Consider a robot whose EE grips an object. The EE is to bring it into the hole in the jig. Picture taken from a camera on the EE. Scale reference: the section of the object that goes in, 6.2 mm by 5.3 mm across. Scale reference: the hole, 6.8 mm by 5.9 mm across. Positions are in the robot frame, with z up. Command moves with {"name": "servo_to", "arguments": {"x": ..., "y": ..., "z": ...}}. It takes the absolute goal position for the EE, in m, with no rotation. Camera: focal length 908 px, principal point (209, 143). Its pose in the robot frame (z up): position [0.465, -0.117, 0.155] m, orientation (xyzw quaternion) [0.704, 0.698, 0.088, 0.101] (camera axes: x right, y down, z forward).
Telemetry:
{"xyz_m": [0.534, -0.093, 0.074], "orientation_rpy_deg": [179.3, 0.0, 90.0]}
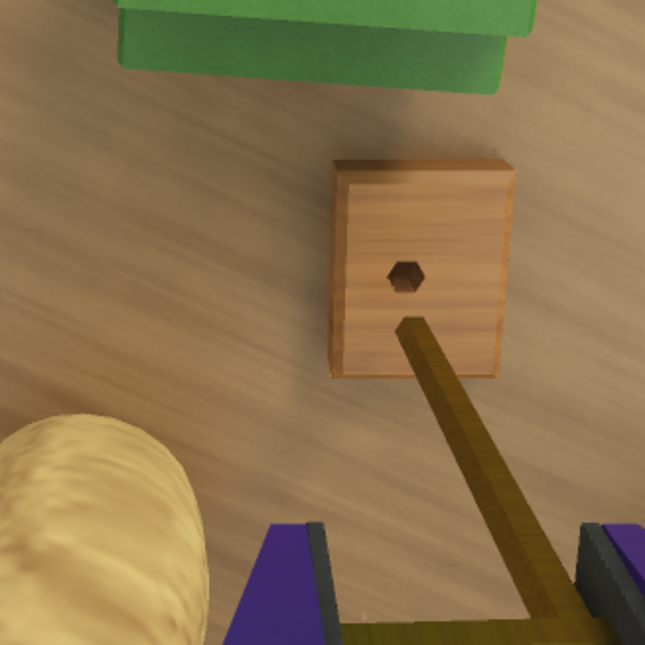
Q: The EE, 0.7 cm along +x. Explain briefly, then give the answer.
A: Now at [0.534, -0.093, 0.074]
Move by [0.007, 0.000, 0.000]
x: 0.534 + 0.007 = 0.541
y: -0.093 + 0.000 = -0.093
z: 0.074 + 0.000 = 0.074
Final answer: {"name": "servo_to", "arguments": {"x": 0.541, "y": -0.093, "z": 0.074}}
